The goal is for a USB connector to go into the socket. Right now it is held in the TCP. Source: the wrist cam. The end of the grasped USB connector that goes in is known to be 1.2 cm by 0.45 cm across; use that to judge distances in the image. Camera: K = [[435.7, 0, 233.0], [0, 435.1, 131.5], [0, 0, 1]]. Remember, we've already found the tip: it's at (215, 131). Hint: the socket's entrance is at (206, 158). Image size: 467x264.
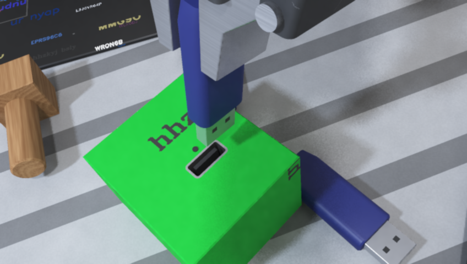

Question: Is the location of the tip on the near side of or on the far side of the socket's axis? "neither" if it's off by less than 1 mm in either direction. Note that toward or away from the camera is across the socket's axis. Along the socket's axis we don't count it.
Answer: far side
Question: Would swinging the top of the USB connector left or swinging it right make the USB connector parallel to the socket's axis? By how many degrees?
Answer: 9° left
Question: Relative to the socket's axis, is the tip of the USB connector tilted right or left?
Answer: left
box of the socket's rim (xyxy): [186, 141, 226, 177]
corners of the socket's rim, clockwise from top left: (186, 167), (215, 141), (226, 150), (197, 177)
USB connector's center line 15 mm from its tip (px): (215, 100)
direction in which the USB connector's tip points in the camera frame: [-0.02, 0.56, 0.83]
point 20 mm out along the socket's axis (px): (192, 123)
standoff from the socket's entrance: 9.3 mm
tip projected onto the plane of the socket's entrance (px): (221, 146)
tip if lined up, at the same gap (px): (200, 143)
